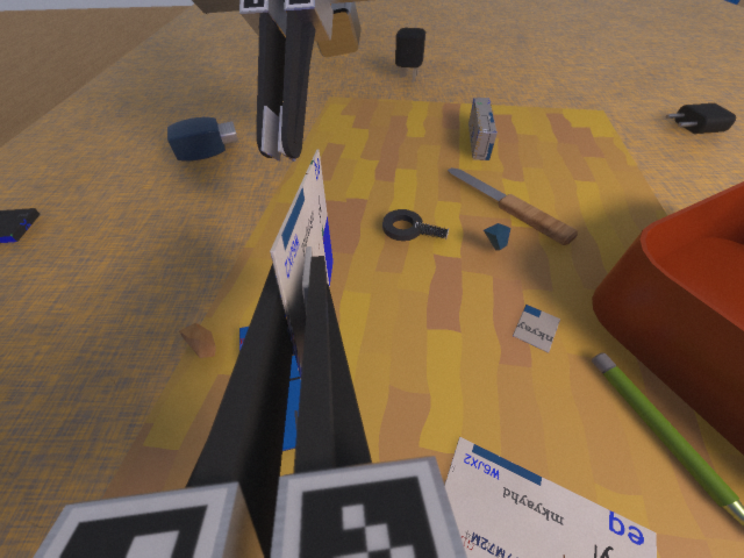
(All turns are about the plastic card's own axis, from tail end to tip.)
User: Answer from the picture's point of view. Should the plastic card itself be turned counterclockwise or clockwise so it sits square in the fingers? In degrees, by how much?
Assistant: clockwise, 2 degrees
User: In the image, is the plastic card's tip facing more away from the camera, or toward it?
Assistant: away
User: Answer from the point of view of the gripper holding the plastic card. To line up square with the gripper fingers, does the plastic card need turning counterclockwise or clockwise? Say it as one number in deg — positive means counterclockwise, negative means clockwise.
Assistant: -2
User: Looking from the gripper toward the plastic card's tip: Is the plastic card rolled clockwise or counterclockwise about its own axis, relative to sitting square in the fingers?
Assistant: counterclockwise
